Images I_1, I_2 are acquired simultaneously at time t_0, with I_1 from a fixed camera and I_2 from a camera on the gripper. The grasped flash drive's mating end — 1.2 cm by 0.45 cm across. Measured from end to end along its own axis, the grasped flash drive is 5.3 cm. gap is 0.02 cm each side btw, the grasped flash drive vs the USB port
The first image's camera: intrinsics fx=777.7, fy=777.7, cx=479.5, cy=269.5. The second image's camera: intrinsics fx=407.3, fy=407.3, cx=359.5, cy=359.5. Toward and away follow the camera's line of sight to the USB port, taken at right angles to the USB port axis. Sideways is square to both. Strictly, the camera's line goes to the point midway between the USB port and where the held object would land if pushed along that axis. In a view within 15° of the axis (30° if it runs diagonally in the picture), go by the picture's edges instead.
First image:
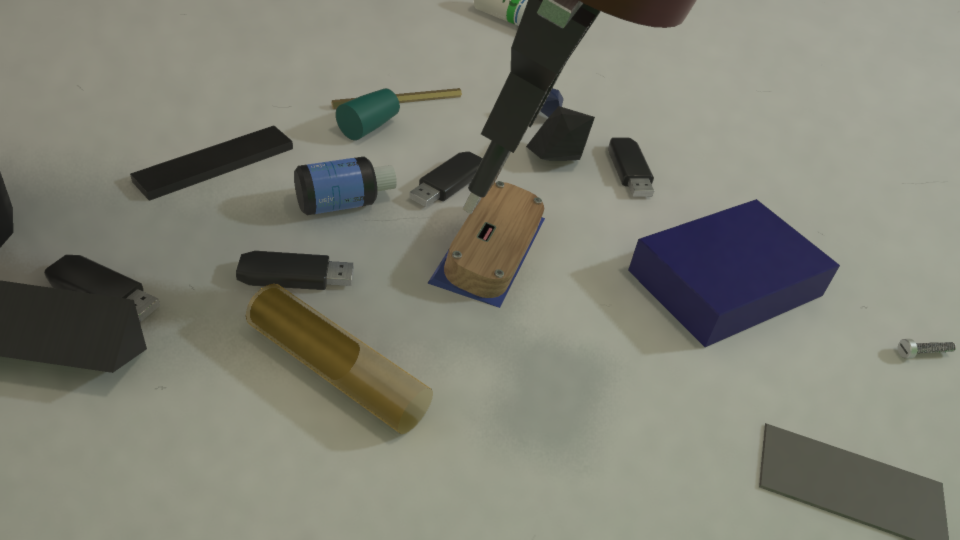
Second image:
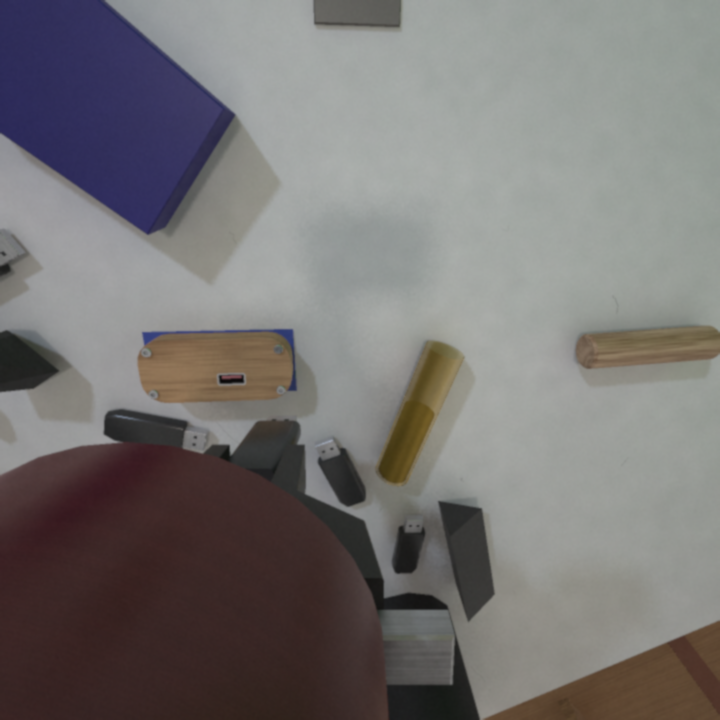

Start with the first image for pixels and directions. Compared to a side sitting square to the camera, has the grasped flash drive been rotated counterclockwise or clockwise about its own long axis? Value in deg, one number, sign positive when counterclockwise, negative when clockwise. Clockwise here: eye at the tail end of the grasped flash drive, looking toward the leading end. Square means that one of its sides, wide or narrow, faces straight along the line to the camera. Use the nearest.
-4

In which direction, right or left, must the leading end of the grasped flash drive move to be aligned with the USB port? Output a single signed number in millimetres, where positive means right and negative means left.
+10.6

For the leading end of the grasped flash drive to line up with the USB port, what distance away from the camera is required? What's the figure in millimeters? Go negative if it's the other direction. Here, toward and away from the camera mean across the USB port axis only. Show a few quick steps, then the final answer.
The first image: leading end at [470, 205], USB port at [486, 231]
The second image: leading end at [283, 420], USB port at [231, 379]
Let g be the gap along the axis, d the offset away from the first image's camera, and s the offset to the right in the first image
s ≈ -10.6 mm
In the first image it looks 9.0 mm out along the axis: 0.76 g + 0.66 d + 0.01 s = 9.0
In the second image it looks 27.4 mm across the axis (right is positive): -0.75 d - 0.66 s = 27.4
Solving: g = 35.6 mm, d = -27.2 mm
Answer: +27.2

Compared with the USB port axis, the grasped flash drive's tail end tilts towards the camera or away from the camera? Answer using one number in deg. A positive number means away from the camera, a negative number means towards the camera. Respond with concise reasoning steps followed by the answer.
If it were straight, the grasped flash drive would be seen about 51° from end-on
It's seen about 55° from end-on
Its tail end leans 55 - 51 = 4° away from the camera, so its leading end points towards the camera
Answer: +4

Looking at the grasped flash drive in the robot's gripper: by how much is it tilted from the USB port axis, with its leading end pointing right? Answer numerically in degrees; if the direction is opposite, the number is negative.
-9

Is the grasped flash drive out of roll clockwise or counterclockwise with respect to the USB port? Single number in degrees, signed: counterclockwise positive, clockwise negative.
0

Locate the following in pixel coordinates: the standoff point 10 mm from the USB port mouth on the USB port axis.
[491, 217]

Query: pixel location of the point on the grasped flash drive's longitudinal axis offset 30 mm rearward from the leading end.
[498, 152]

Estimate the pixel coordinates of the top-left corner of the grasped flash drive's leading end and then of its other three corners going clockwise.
[471, 196], [479, 201], [470, 214], [461, 209]

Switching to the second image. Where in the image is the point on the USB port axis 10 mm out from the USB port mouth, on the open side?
[227, 386]

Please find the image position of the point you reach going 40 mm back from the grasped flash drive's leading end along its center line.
[261, 459]

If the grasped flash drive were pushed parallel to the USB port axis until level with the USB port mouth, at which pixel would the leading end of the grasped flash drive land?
[289, 388]

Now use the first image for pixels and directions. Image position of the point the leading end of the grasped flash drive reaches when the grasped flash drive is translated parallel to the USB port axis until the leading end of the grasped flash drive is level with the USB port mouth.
[454, 261]
